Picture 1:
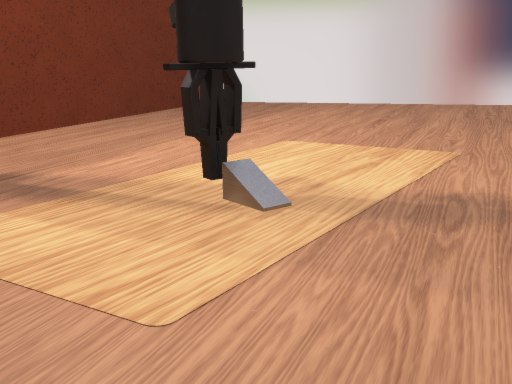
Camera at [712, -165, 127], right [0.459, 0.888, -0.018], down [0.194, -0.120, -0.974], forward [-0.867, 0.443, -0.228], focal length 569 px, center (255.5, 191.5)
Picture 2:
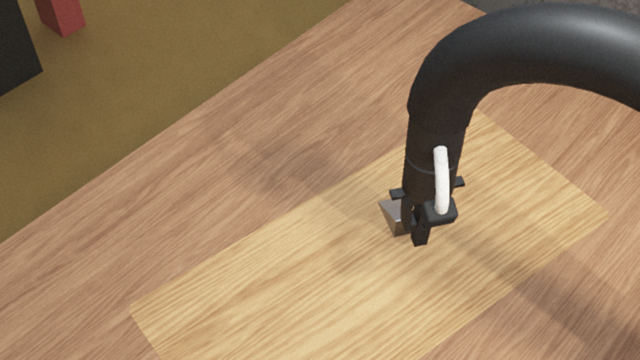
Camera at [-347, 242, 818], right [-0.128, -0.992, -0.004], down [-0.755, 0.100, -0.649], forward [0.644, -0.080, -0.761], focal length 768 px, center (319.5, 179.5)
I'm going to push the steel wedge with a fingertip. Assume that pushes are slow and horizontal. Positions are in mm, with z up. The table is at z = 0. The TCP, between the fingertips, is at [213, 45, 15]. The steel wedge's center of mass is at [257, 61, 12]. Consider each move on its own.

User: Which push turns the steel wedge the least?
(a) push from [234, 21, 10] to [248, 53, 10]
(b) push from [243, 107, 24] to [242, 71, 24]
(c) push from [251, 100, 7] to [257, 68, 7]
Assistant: (c)

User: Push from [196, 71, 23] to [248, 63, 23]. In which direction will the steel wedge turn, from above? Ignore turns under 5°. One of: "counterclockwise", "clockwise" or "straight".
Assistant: straight

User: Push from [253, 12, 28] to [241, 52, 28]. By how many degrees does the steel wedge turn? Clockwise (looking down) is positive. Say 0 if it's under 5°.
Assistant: 24

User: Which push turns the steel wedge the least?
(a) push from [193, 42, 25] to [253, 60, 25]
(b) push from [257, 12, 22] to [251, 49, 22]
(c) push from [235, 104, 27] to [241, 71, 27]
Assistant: (a)
